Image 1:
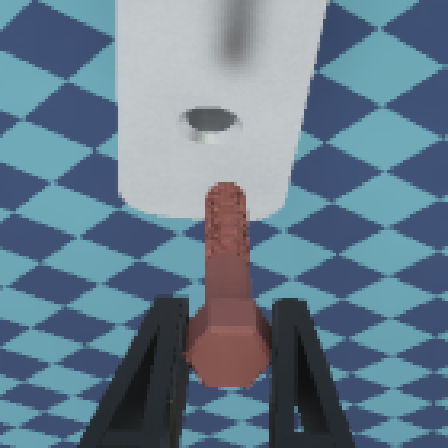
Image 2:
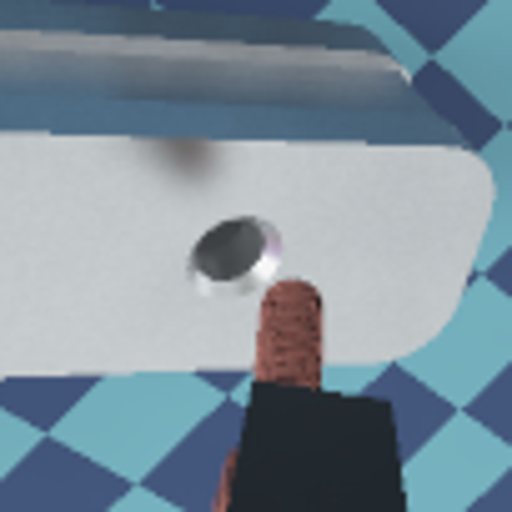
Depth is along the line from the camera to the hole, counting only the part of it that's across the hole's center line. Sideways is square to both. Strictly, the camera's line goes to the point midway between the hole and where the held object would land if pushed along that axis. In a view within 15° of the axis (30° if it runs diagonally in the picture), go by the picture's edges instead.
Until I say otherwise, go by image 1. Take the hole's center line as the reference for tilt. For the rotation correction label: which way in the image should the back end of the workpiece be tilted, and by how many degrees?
Left, 2.4°
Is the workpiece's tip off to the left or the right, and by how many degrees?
The left, 2.4°
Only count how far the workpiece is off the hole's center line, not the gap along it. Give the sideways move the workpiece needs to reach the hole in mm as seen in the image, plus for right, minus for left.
-2.9 mm
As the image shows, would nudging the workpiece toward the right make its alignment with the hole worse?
Yes
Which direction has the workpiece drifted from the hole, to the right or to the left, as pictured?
It has drifted to the right.
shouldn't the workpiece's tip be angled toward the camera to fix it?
yes
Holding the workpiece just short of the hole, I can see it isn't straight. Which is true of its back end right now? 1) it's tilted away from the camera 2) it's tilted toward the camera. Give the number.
2
